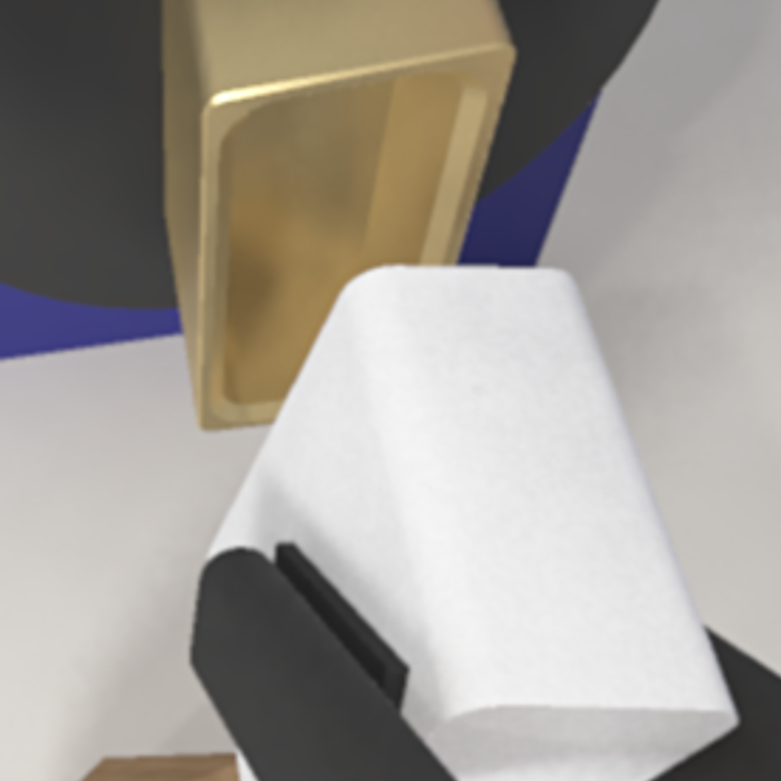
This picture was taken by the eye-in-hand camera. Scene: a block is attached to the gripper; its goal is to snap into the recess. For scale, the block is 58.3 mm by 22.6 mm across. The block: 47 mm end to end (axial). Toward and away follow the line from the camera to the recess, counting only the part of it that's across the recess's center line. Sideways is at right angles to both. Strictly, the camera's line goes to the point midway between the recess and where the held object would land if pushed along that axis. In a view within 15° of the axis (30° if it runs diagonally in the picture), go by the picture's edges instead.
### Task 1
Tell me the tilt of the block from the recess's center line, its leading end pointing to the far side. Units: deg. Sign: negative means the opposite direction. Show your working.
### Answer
If it were straight, the block would be seen about 60° from end-on
It's seen about 56° from end-on
Its rear end leans 60 - 56 = 4° to the near side, so its leading end points to the far side
Answer: 4

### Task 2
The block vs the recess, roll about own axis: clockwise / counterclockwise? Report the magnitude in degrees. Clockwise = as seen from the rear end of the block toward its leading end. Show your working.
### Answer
Across its leading end, its midline runs from (265, 441) to (459, 445)
Matched to the recess, that would run from (261, 455) to (466, 432)
So it's rolled about 14° clockwise
Answer: 14° clockwise

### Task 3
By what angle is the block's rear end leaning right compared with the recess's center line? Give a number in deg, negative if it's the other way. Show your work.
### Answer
Leading end at (361, 443)
30 mm back along its center line: (415, 673)
If it were straight, that would be at (414, 680)
The difference has a component of 2.5 px right
At about 10.4 px/mm, that's 2.5 / 10.4 = 0.2 mm
Its rear end leans asin(0.2 / 30) = 0° that way
Answer: 0

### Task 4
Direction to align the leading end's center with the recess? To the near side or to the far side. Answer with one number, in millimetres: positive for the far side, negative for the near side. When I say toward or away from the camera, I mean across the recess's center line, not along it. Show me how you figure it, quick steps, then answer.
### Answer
Leading end at (361, 443), recess at (325, 279)
Gap along the axis ≈ 24.7 mm
Pushed straight in, it lands at (325, 280)
Its miss has a component of 1.8 px to the far side
Scale that way ≈ 4.8 px/mm
Offset = 1.8 / 4.8 = 0.4 mm
Answer: -0.4

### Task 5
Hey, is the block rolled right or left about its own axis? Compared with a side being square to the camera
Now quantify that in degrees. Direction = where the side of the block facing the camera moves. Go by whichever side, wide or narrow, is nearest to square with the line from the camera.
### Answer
27° right

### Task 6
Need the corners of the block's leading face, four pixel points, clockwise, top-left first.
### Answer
(355, 265), (590, 269), (366, 570), (201, 566)

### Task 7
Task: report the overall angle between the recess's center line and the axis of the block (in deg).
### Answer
3
